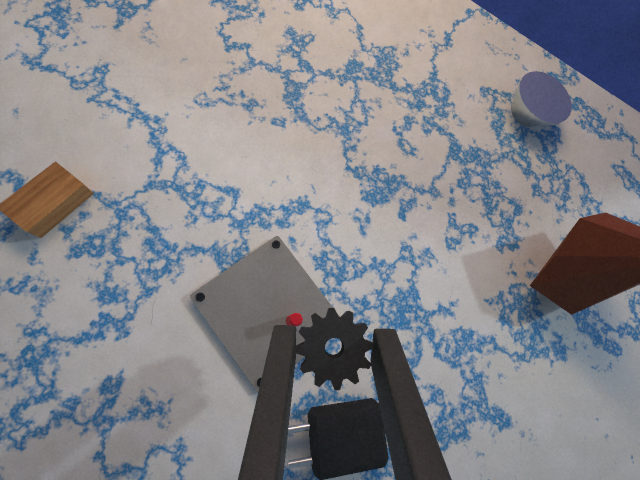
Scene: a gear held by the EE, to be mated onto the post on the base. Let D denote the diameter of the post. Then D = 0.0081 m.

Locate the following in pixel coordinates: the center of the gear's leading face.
(332, 345)
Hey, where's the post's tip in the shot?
(296, 319)
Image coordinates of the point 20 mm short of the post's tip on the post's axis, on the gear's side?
(301, 318)
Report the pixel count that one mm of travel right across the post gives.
1.6
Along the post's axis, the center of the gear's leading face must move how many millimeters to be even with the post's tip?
Can't tell exactly when looking along the axis: roughly 39 to 61 mm. A look from the side would settle it.
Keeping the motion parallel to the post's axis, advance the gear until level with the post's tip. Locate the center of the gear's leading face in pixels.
(316, 342)
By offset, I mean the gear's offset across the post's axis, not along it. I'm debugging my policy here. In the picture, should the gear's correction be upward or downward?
Upward
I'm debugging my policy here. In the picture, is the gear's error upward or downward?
Downward
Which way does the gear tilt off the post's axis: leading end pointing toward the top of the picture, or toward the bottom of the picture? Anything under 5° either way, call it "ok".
ok
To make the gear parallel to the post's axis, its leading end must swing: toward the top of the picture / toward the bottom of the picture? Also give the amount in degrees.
down, 2.6°
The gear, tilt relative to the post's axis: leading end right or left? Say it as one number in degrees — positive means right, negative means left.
10.3
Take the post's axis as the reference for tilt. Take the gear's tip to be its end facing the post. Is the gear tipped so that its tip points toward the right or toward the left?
Its tip points toward the right.
